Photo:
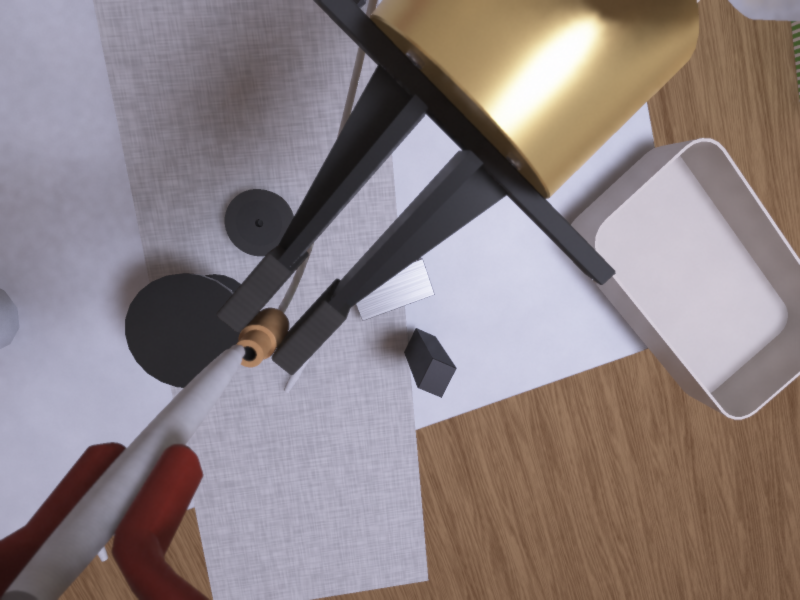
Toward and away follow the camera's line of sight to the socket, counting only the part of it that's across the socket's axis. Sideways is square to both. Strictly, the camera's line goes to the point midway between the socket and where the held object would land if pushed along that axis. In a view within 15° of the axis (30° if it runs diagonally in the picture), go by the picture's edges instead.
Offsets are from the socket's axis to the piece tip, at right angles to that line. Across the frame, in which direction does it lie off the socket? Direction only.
left
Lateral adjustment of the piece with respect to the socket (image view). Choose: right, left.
Right
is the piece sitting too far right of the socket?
no
